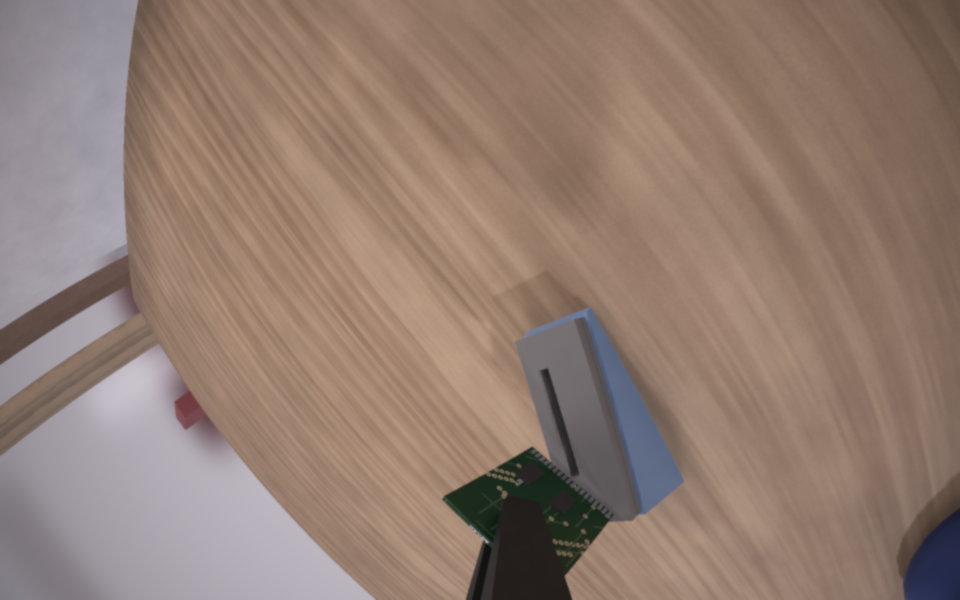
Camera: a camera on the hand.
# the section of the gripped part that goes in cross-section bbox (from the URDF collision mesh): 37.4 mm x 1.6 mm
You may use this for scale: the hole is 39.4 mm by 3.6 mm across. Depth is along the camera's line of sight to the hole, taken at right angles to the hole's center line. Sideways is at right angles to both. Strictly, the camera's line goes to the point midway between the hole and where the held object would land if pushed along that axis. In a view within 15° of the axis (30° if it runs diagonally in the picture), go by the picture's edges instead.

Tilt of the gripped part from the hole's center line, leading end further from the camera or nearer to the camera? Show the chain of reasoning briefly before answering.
If it were straight, the gripped part would be seen about 41° from end-on
It's seen about 32° from end-on
Its rear end leans 41 - 32 = 9° nearer to the camera, so its leading end points further from the camera
So: Further
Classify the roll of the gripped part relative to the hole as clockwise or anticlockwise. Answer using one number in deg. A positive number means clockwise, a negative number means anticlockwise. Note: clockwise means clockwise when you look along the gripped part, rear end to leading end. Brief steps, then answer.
Across its leading end, its midline runs from (531, 447) to (613, 515)
Matched to the hole, that would run from (557, 430) to (585, 529)
So it's rolled about 38° anticlockwise
So: -38
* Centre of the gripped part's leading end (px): (571, 481)
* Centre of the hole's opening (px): (559, 423)
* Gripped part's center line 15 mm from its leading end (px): (552, 498)
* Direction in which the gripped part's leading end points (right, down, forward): [0.56, -0.02, 0.83]
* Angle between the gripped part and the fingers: 39°
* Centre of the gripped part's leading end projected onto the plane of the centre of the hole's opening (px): (577, 477)
